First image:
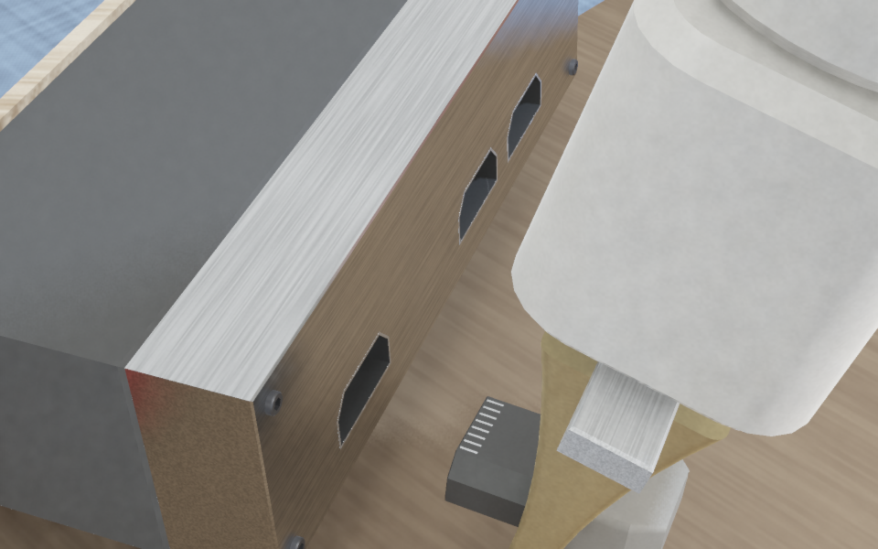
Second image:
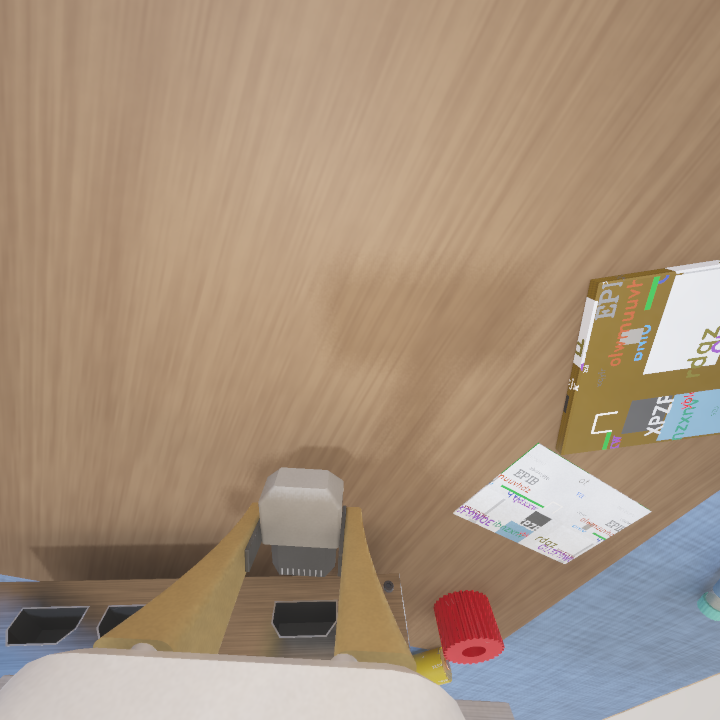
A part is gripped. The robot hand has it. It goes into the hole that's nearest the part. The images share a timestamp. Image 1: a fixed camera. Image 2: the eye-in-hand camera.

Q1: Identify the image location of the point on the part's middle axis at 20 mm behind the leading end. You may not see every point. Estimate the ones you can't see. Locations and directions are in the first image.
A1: (565, 475)
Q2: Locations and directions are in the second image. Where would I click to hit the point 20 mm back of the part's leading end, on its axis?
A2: (303, 525)
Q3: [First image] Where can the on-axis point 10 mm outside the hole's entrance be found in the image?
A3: (411, 395)
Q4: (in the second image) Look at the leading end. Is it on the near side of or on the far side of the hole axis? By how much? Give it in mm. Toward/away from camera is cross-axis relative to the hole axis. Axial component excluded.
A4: 8.9 mm to the far side
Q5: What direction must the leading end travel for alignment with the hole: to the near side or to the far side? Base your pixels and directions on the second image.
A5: near side
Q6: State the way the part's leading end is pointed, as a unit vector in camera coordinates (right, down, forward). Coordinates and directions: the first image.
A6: [-0.92, -0.30, 0.25]
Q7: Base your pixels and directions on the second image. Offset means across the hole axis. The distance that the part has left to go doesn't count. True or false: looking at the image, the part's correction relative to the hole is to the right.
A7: False
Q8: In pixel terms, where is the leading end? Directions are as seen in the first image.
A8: (469, 441)
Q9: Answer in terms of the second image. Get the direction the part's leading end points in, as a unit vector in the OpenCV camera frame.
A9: [-0.05, 0.92, 0.40]
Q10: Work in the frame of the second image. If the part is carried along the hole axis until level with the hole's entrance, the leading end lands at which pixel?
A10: (306, 592)
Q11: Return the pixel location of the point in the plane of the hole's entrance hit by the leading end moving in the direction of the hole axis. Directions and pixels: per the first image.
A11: (367, 415)
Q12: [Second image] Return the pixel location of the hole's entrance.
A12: (304, 618)
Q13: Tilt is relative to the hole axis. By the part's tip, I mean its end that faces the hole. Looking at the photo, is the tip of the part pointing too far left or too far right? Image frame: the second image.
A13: It's pointing too far left.
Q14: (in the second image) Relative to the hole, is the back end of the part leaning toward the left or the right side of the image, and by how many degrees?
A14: Toward the right side, 2 degrees
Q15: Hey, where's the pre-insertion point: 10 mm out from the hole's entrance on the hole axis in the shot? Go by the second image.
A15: (303, 605)
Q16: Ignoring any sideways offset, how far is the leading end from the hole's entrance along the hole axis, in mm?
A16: 21.8 mm
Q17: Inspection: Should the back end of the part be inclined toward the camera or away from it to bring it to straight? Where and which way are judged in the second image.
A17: The back end should be inclined 5° toward the camera.
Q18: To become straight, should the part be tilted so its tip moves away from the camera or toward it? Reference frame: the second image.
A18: It should be tilted so its tip moves away from the camera.
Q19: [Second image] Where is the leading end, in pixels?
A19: (304, 562)
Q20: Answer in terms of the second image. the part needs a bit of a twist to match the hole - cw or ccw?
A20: ccw
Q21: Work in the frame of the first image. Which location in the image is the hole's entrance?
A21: (364, 383)
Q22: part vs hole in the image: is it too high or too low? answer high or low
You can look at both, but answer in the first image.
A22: low
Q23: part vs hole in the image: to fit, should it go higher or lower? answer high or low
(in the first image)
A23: high
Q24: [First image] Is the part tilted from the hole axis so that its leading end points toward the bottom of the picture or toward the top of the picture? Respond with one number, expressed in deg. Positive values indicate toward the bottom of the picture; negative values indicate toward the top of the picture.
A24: -5
